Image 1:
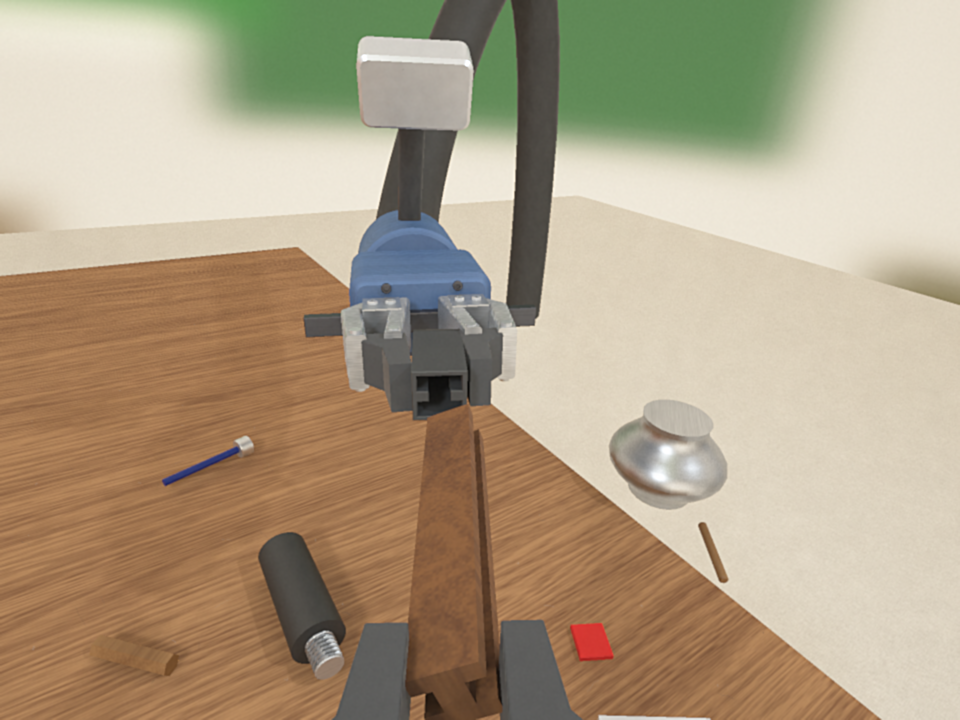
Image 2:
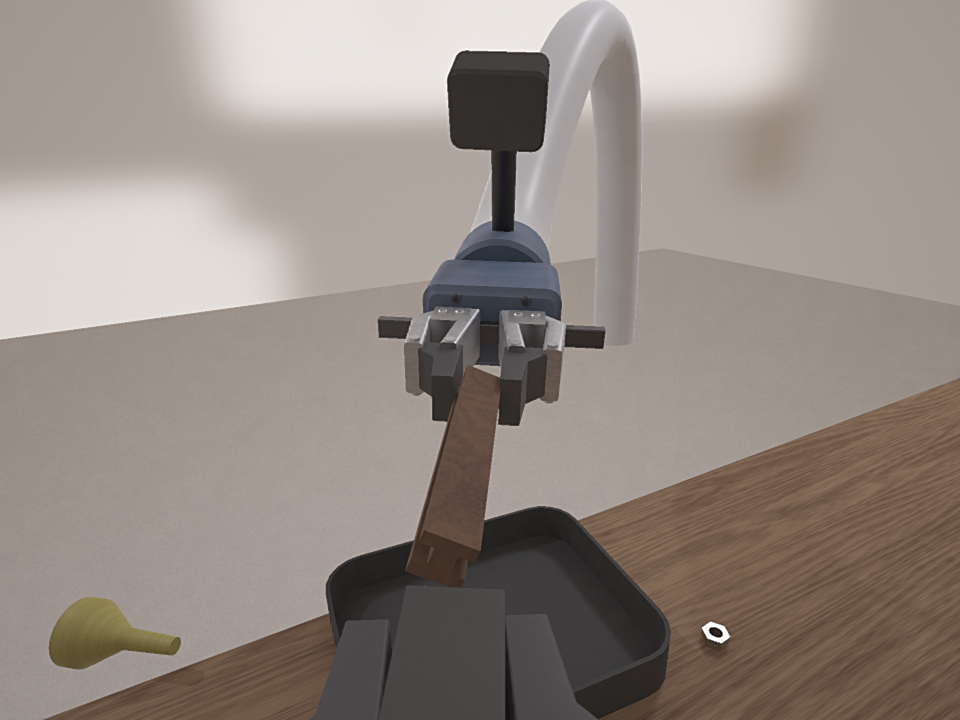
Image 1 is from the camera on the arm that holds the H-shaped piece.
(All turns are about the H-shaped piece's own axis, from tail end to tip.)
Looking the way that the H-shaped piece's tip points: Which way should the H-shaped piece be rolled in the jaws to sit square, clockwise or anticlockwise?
Clockwise
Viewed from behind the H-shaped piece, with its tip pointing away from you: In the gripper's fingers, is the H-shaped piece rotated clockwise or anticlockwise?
Anticlockwise
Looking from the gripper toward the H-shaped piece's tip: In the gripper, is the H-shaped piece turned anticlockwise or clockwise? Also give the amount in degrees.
Anticlockwise, 21 degrees
